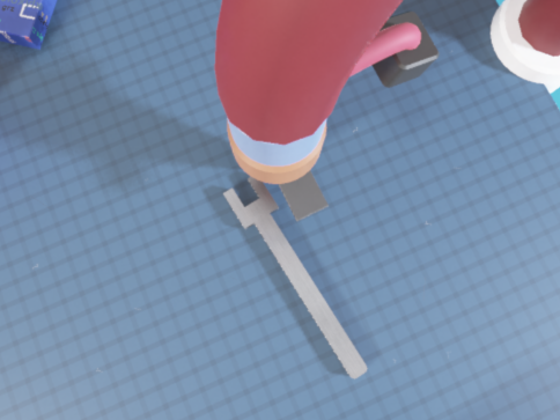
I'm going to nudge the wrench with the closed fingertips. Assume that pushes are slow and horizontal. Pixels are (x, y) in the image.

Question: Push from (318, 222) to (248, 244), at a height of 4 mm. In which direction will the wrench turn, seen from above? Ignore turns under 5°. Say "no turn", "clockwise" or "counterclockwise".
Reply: counterclockwise
